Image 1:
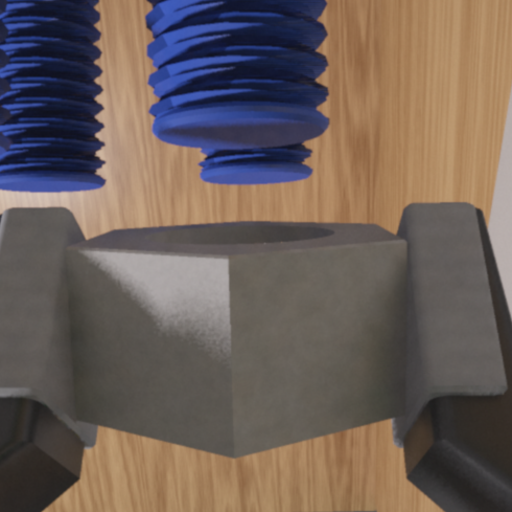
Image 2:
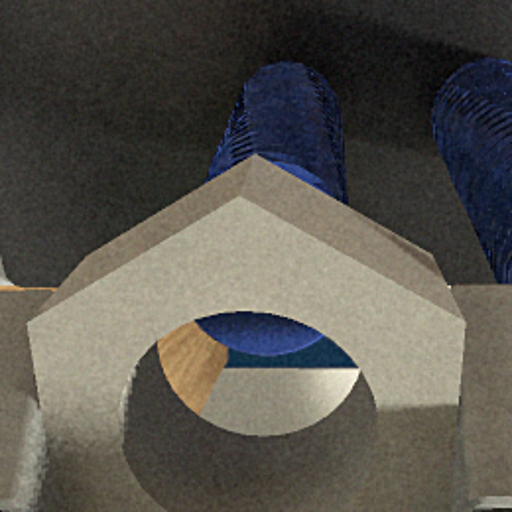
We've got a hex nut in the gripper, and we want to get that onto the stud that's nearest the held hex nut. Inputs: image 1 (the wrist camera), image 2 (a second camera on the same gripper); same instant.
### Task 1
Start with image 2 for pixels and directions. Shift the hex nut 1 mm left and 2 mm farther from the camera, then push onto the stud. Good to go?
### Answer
No. That move goes the wrong way. Swing the hex nut's rear end 7.5° farther from the camera, pivoting on its leading end. Shift the hex nut 1 mm left and 2 mm closer to the camera. Then slide it straight on.
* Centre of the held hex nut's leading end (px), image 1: [240, 233]
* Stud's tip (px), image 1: [241, 135]
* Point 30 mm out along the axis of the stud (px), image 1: [249, 363]
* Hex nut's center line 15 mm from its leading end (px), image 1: [243, 347]
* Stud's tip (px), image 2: [263, 282]
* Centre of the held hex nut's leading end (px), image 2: [260, 345]
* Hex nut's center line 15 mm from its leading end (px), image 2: [252, 405]
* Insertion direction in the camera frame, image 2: [0.04, -0.52, 0.85]
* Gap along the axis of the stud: 13 mm
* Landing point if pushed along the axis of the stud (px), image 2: [267, 295]
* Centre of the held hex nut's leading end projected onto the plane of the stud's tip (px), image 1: [236, 133]
